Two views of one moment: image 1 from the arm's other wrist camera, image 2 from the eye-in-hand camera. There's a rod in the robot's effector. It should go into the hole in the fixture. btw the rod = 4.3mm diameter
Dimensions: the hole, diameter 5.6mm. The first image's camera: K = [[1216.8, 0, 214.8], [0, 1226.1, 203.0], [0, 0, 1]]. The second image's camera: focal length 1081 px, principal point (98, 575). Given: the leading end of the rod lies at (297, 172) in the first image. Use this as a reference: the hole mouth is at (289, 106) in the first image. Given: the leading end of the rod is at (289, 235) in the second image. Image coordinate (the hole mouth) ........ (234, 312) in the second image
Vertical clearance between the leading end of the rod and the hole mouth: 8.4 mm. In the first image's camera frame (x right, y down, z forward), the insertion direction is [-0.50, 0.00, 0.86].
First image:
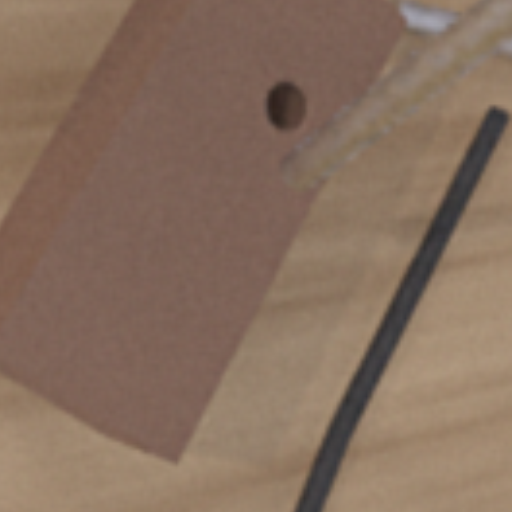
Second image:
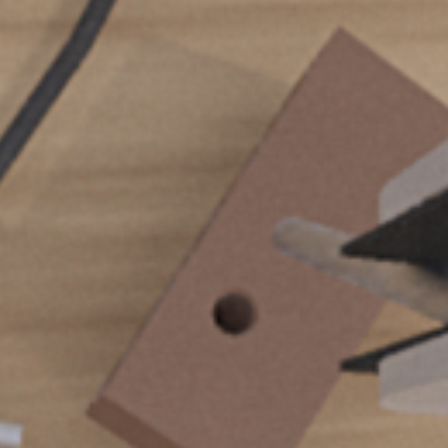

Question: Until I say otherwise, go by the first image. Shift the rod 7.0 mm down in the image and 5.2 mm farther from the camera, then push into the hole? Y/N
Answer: No. That move goes the wrong way. Swing the rod's back end 22.8° down in the image and 4.1° closer to the camera, pivoting on its tip. Shift the rod 7.0 mm up in the image and 5.2 mm farther from the camera. Then push it straight in.
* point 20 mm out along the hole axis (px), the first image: (403, 92)
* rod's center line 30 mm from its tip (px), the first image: (489, 24)
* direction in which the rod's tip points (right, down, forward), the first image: [-0.49, 0.39, 0.78]
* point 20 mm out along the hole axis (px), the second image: (285, 269)
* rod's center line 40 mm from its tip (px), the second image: (416, 283)
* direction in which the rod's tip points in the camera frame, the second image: [-0.12, -0.39, 0.91]
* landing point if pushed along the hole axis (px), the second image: (268, 256)
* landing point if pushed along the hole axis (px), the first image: (254, 174)
